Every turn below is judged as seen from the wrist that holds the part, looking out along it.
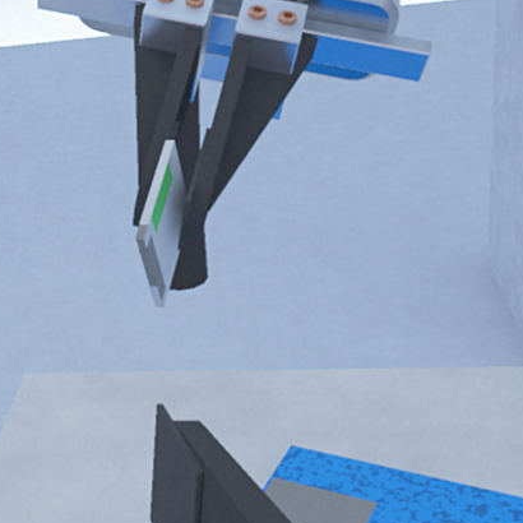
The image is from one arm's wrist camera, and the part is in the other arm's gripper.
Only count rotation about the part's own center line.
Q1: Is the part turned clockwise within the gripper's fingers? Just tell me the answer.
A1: yes
